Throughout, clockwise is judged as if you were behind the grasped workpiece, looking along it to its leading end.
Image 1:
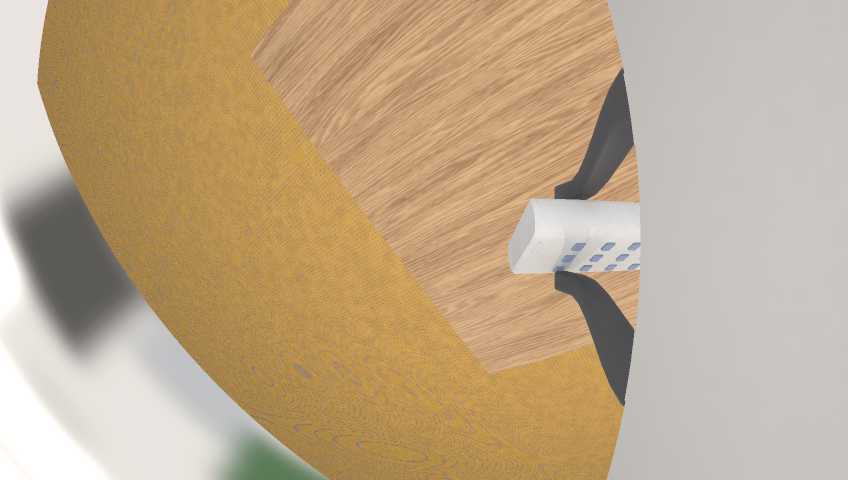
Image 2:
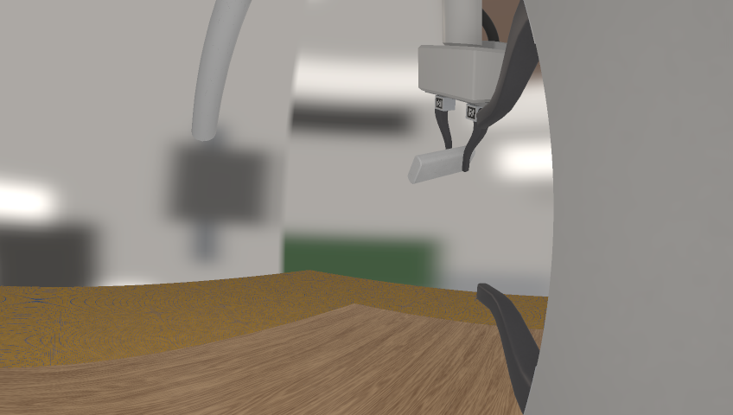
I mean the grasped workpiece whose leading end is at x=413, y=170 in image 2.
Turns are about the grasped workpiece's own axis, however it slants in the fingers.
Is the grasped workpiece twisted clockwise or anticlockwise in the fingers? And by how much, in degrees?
Anticlockwise, 27°
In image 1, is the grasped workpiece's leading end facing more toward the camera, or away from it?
Away
